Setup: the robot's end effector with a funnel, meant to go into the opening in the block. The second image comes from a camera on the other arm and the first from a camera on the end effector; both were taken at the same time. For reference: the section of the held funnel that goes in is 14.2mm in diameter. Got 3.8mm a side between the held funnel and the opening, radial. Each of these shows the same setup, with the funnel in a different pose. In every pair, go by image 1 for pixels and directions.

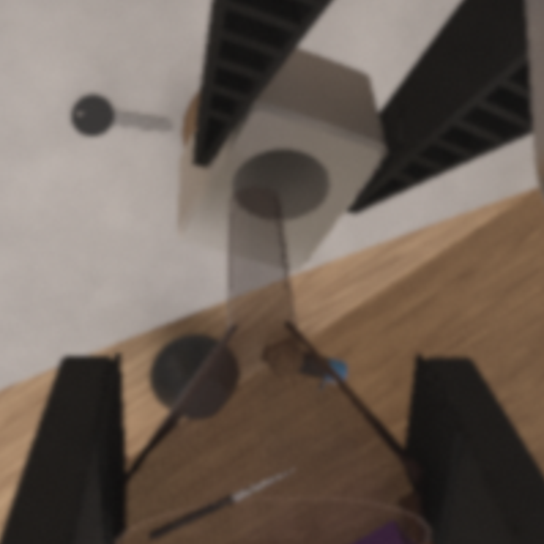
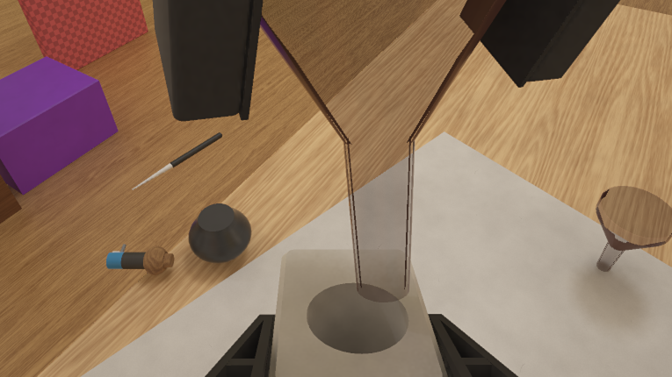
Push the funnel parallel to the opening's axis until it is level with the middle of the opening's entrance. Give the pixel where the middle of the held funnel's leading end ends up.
(253, 186)

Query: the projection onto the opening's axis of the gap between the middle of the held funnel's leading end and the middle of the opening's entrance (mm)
5

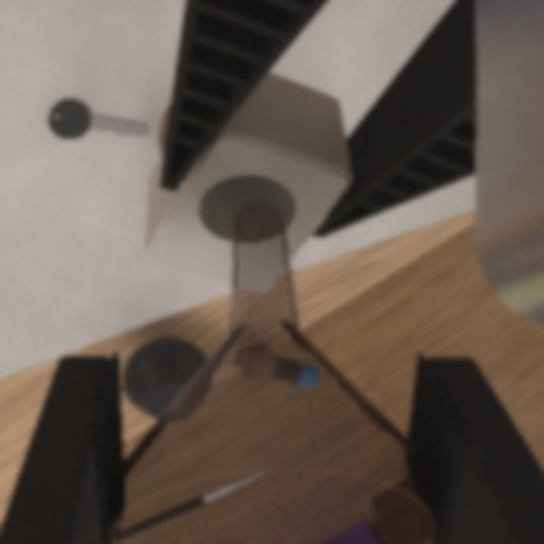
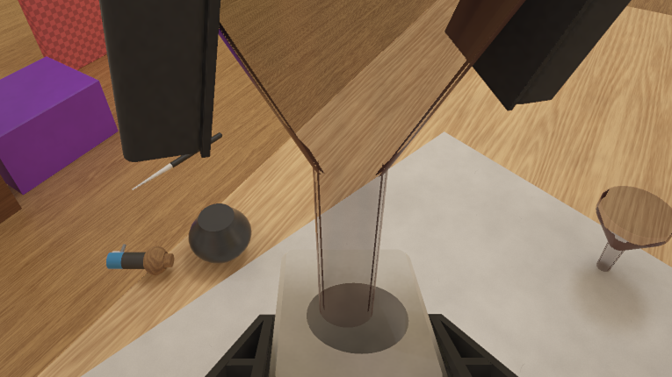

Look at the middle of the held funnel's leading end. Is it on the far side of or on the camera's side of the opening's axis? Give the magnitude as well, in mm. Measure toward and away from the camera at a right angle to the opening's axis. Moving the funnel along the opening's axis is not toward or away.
1 mm to the far side

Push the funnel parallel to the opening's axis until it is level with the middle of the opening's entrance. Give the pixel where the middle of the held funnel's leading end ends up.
(258, 212)

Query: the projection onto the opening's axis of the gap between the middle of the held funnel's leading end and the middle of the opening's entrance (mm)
2

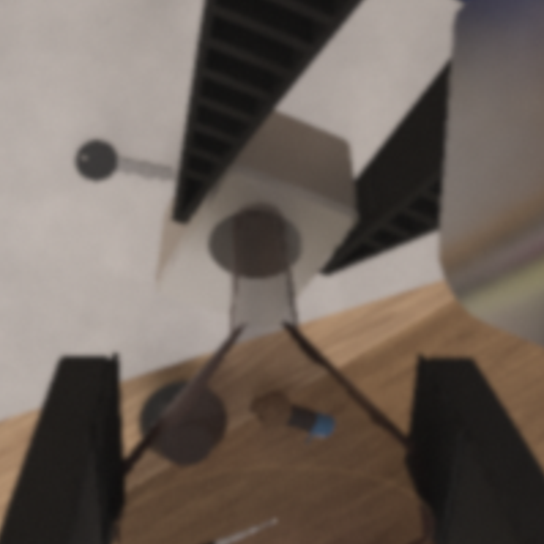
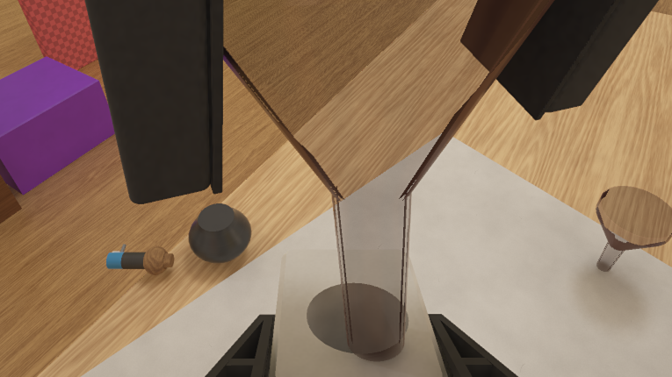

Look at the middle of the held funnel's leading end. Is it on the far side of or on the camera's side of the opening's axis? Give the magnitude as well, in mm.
8 mm to the camera's side

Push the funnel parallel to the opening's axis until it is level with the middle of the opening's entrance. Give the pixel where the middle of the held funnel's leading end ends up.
(258, 219)

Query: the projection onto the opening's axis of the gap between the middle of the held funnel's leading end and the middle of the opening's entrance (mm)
1

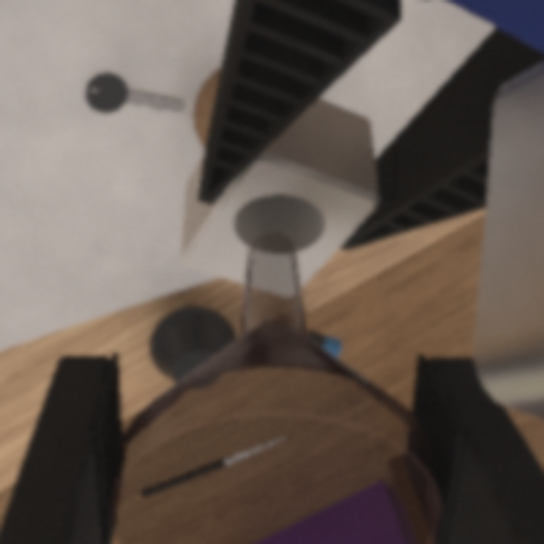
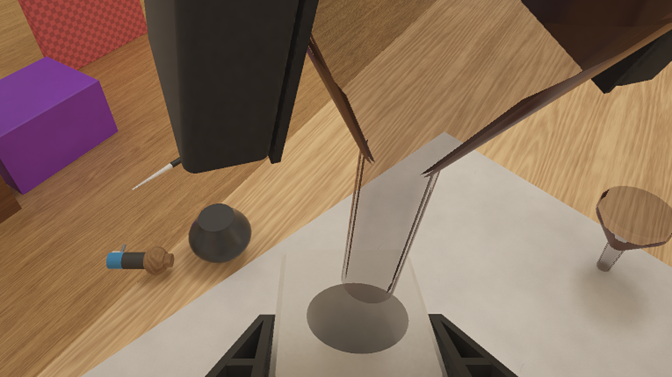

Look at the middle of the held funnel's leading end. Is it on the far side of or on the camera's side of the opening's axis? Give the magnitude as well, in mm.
1 mm to the camera's side

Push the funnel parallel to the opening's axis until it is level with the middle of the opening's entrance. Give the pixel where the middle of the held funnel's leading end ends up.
(272, 222)

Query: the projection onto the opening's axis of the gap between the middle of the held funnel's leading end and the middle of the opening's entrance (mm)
9

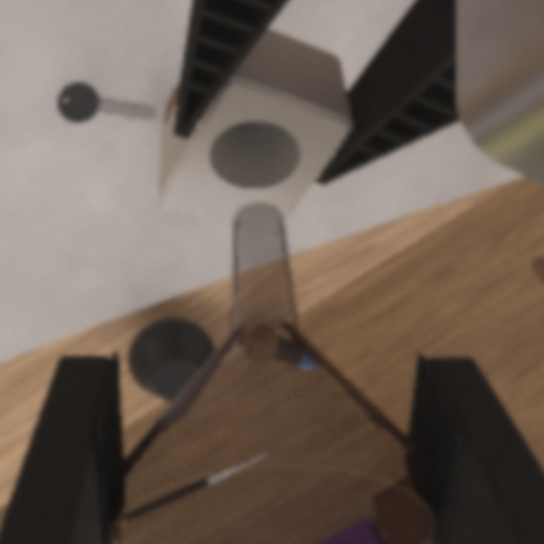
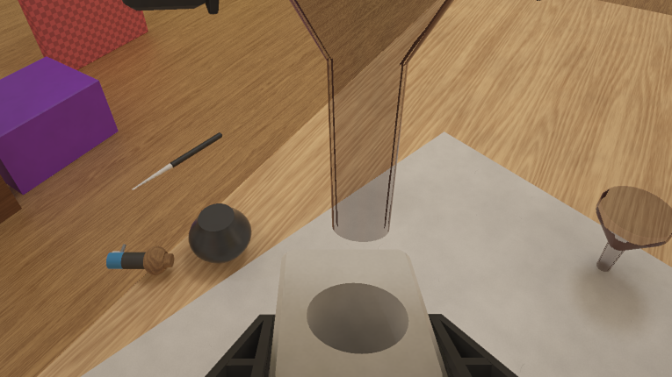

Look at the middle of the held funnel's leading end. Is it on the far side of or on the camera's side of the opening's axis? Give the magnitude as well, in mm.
0 mm

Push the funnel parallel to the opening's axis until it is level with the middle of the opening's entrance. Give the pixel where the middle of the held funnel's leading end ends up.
(254, 156)

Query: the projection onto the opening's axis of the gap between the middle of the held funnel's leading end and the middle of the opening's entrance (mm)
22
